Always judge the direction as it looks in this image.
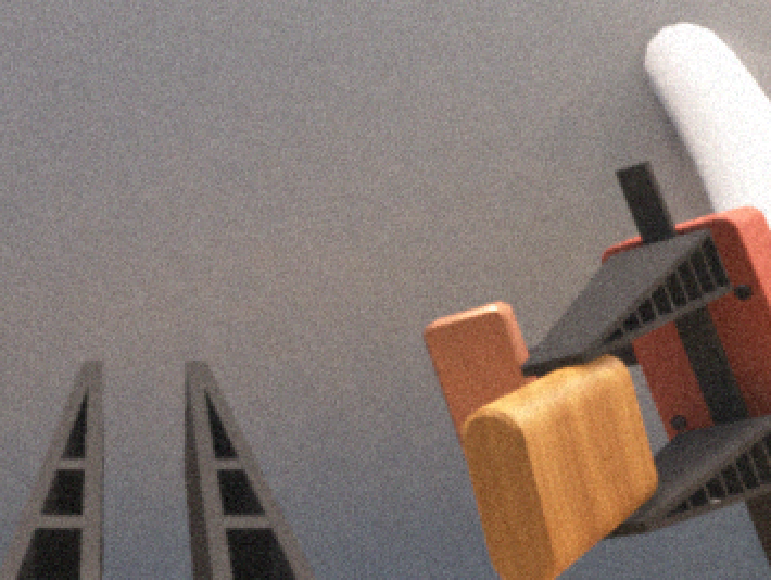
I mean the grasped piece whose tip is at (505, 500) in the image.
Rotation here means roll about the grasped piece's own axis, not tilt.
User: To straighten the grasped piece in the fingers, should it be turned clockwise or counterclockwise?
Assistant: Counterclockwise
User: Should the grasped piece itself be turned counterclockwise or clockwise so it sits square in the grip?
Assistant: Counterclockwise
